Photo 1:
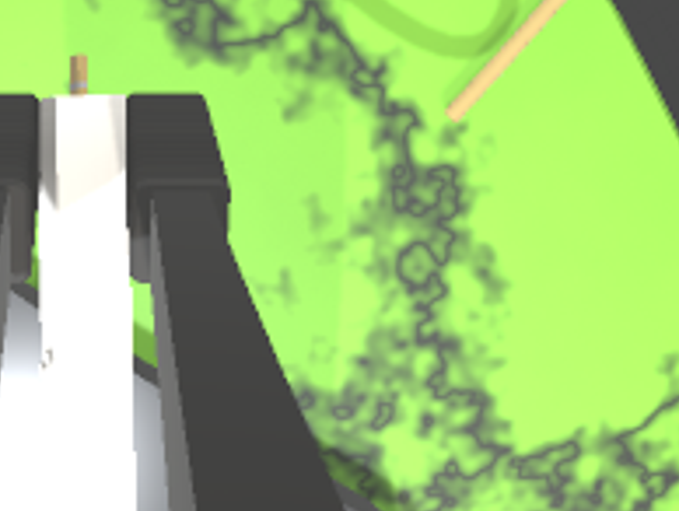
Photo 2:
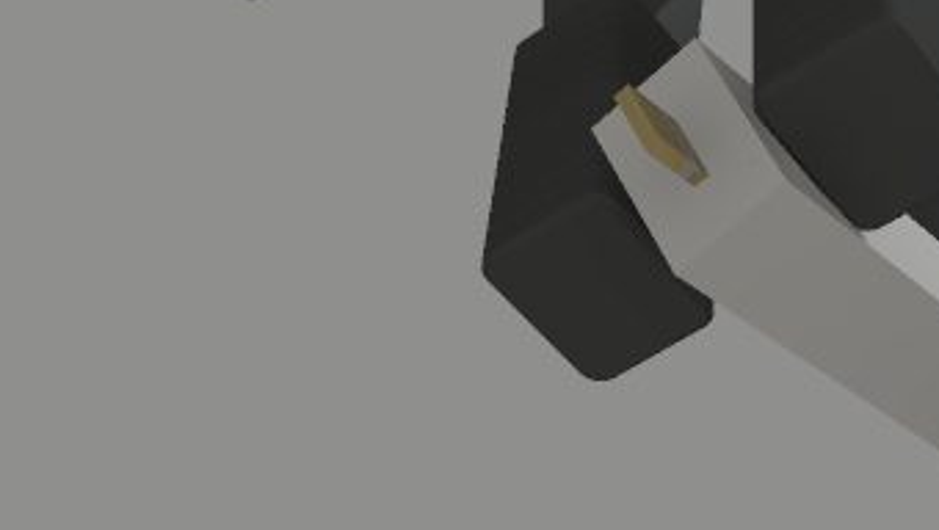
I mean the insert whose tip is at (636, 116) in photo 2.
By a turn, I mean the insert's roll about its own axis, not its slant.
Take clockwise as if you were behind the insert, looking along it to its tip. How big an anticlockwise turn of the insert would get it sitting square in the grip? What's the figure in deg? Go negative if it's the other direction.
13
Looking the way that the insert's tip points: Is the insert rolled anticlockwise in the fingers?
no
